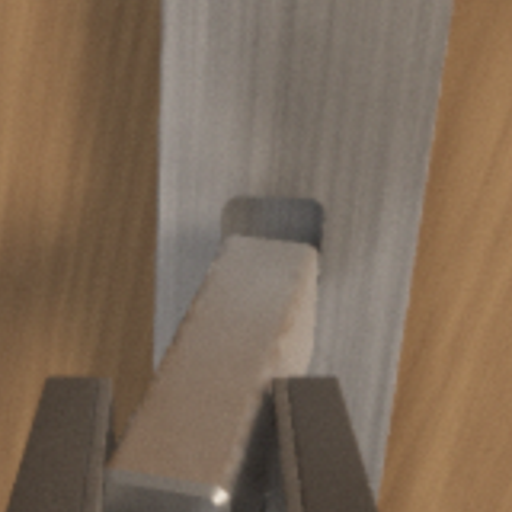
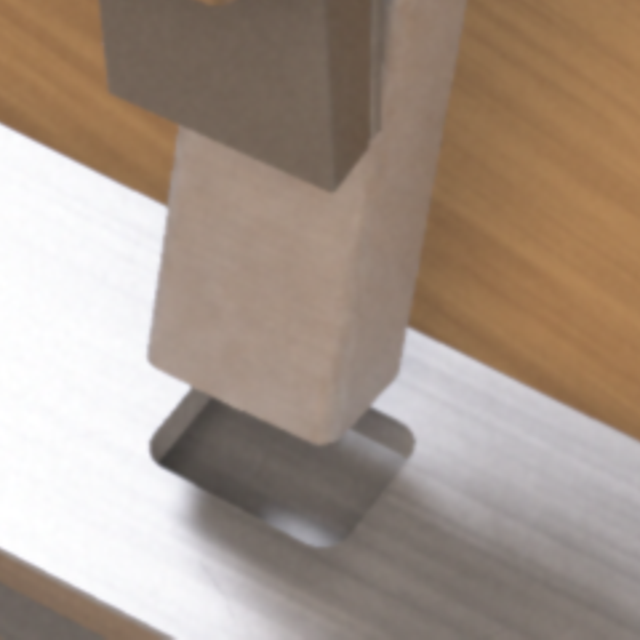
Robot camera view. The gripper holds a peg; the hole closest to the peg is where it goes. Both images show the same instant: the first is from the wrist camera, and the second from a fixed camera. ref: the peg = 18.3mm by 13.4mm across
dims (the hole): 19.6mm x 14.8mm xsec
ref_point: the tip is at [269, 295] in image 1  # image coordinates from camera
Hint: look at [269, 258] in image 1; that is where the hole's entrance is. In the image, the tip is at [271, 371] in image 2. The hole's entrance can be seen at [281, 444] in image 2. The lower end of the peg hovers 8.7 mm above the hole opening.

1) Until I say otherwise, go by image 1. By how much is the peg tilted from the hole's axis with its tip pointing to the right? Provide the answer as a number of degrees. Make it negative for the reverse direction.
14

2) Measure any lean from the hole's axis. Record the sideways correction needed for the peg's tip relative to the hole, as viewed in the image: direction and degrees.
Left, 14°

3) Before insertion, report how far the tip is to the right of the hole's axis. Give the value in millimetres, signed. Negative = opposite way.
-0.7

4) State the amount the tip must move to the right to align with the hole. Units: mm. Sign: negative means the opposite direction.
0.7

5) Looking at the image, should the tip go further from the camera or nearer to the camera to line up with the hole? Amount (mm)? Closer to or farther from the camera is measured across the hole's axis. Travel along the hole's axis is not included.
nearer, 1.1 mm

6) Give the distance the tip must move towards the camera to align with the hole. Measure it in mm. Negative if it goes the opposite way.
1.1

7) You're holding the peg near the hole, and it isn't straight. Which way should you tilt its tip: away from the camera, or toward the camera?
toward

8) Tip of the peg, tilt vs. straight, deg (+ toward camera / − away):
-2°

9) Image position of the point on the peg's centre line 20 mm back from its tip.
[237, 370]

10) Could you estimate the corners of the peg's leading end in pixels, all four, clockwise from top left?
[230, 237], [313, 247], [307, 350], [228, 339]

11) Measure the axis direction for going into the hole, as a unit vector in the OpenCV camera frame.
[0.00, -0.51, 0.86]

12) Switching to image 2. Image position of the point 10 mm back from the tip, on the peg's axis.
[287, 278]

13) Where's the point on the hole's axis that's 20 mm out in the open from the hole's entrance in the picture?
[280, 296]

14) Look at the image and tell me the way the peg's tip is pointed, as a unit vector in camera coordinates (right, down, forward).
[-0.18, 0.82, 0.55]

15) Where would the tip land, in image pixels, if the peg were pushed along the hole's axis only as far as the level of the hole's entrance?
[272, 434]

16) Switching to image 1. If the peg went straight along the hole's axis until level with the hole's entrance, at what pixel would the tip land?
[265, 266]
